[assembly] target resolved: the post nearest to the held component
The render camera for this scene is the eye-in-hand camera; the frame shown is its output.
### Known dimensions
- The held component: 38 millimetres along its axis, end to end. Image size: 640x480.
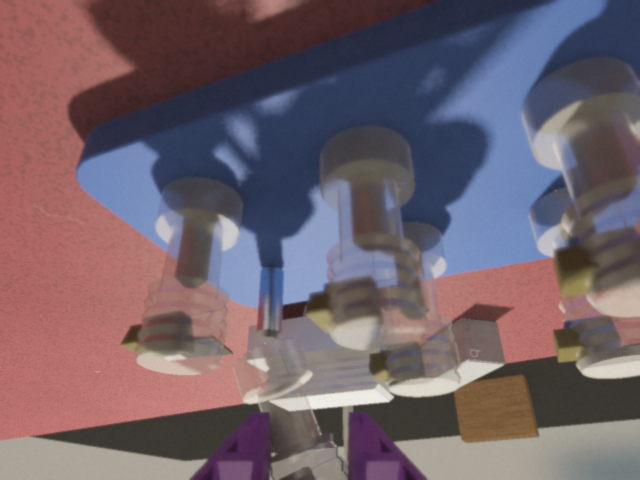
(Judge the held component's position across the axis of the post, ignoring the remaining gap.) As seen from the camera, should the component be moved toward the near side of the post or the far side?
far
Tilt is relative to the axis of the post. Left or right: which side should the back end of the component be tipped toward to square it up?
Left
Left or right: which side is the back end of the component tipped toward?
Right
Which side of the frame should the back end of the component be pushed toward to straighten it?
Left
